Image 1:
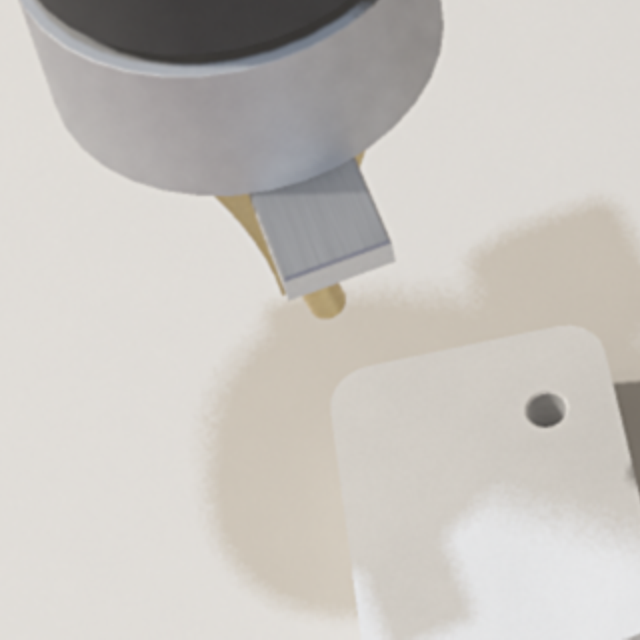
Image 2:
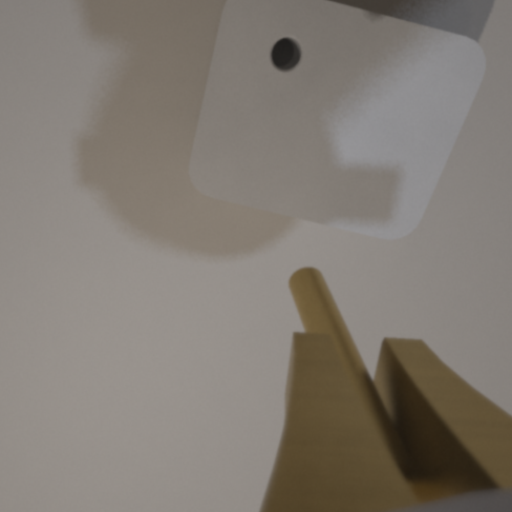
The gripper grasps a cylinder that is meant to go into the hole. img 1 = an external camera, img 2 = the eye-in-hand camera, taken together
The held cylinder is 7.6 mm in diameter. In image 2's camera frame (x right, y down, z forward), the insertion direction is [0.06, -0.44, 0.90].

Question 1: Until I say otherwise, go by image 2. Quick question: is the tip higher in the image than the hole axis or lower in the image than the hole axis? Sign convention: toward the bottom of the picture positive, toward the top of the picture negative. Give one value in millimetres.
42.6
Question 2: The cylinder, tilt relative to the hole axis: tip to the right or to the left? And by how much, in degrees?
7° left
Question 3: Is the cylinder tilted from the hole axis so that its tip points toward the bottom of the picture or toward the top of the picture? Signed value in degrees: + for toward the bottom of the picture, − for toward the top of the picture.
-9
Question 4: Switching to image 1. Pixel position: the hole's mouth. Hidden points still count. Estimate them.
(546, 409)
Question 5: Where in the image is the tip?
(328, 303)
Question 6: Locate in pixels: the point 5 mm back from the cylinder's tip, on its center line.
(322, 293)
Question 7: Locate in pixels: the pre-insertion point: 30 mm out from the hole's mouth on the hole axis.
(537, 334)
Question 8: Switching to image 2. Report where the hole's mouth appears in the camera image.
(286, 53)
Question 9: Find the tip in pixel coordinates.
(304, 279)
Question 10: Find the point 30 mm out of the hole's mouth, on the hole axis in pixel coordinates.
(297, 57)
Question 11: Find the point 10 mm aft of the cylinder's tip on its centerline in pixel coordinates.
(316, 306)
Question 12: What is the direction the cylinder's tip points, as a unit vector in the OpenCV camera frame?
[-0.06, -0.58, 0.82]
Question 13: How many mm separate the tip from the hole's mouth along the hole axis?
70.4 mm
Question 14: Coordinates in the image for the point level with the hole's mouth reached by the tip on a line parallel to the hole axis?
(278, 193)
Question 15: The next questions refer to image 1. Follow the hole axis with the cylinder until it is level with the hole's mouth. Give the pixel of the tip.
(372, 486)
